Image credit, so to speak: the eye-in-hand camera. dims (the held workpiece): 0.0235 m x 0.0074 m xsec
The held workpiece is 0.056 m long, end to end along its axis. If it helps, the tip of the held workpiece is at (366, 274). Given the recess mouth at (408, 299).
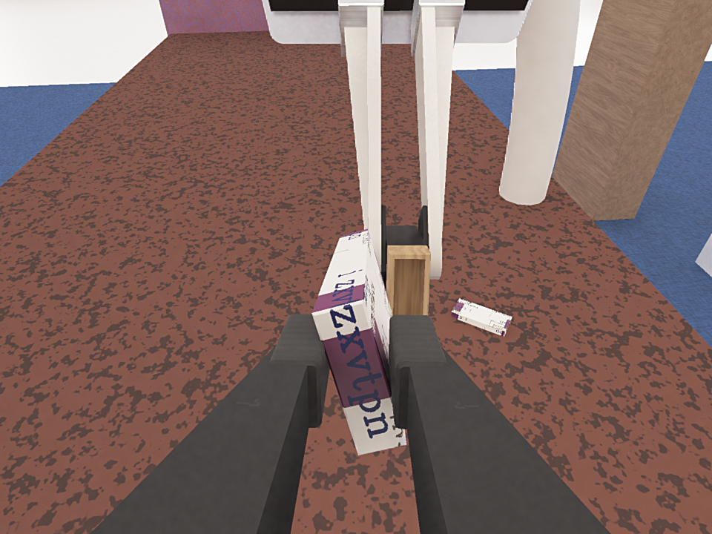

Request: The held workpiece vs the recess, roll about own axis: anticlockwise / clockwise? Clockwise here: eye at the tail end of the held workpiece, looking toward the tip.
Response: anticlockwise
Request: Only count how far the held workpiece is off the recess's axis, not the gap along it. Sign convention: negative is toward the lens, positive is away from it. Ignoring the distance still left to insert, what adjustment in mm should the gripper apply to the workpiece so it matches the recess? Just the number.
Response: 12.9
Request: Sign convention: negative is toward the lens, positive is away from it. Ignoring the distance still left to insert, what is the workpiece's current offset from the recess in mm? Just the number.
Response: -12.9
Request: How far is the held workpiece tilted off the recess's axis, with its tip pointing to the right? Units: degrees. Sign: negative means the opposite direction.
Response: 0.8
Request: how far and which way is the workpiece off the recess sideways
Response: 10.3 mm left
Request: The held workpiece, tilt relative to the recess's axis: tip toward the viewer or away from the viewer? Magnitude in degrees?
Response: away, 1.4°
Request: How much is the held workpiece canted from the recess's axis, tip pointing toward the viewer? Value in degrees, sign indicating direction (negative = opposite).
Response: -1.4
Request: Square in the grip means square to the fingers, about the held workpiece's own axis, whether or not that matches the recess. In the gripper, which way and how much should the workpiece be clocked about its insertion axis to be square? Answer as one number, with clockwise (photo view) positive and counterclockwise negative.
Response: 16.0°
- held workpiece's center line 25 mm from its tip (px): (364, 306)
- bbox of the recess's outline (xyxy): [392, 258, 425, 338]
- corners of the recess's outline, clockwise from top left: (394, 258), (425, 259), (421, 338), (392, 338)
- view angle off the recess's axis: 21.1°
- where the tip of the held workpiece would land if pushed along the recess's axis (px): (366, 263)
